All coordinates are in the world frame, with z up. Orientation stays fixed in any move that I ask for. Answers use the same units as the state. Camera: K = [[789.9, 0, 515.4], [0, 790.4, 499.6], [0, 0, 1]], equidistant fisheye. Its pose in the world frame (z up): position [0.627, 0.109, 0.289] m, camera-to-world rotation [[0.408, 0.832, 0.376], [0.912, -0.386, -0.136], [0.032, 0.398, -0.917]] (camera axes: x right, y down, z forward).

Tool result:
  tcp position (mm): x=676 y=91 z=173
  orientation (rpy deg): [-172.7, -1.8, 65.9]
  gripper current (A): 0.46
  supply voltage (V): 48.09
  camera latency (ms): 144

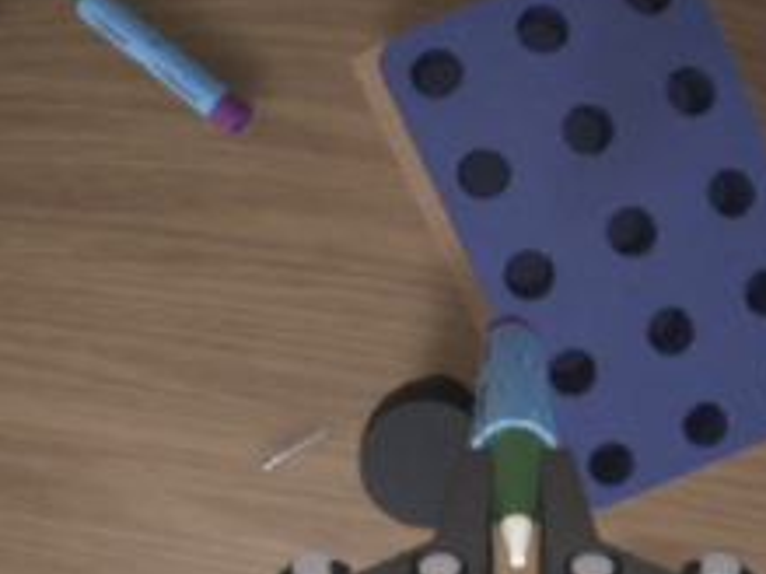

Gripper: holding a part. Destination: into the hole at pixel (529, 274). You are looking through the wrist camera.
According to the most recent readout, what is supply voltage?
48.09 V
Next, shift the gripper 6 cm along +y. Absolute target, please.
x=676 y=151 z=173
